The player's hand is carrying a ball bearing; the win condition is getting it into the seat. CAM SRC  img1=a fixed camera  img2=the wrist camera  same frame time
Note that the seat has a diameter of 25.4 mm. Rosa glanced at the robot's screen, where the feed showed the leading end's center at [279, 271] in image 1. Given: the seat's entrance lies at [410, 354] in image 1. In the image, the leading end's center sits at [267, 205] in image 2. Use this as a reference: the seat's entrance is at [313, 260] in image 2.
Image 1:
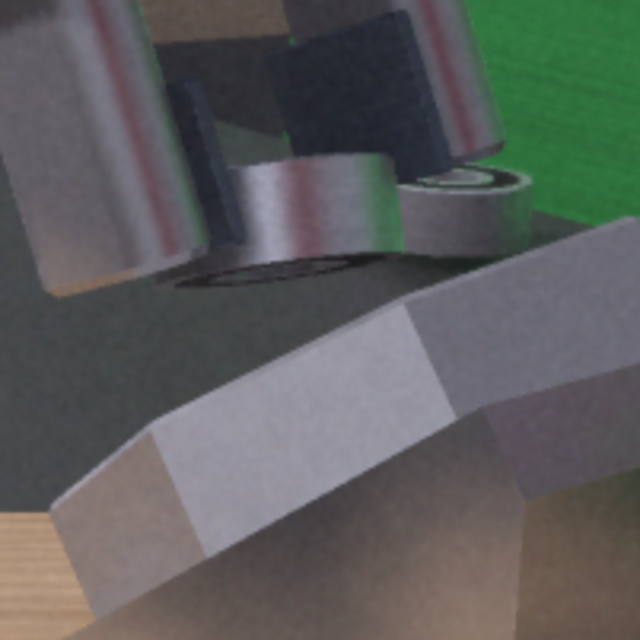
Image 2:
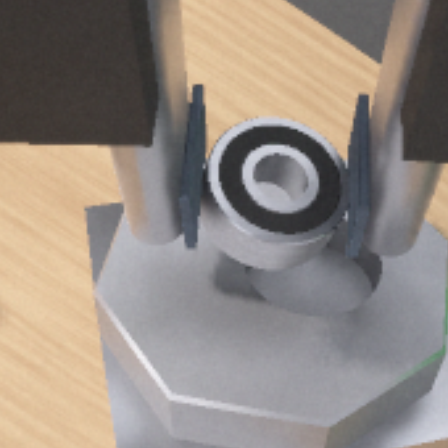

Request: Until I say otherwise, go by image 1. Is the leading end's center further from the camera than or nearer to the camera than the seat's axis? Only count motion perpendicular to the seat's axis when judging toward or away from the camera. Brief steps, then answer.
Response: Image 1: leading end at [279, 271], seat at [410, 354]
Image 2: leading end at [267, 205], seat at [313, 260]
Let g be the gap along the axis, d the offset away from image 1's camera, and s the offset to the right in image 1
s ≈ -8.1 mm
In image 1 it looks 12.8 mm out along the axis: 0.99 g - 0.13 d = 12.8
In image 2 it looks 8.2 mm out along the axis: 0.65 g + 0.64 d - 0.4 s = 8.2
Solving: g = 12.3 mm, d = -4.7 mm
Answer: Nearer
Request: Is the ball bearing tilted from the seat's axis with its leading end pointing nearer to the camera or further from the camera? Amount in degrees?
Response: 4° further
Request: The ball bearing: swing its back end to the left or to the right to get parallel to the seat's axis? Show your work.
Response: Leading end at [279, 271]
10 mm back along its center line: [266, 170]
If it were straight, that would be at [237, 180]
The difference has a component of 30.7 px to the right
At about 10.36 px/mm, that's 30.7 / 10.36 = 3.0 mm
Its back end leans asin(3.0 / 10) = 17° that way, so its leading end points to the left
Answer: Left
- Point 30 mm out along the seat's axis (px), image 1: [285, 83]
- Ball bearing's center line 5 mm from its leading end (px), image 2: [274, 191]
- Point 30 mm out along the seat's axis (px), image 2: [332, 137]
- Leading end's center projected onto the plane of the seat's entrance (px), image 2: [263, 251]
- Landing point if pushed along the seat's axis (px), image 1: [330, 383]
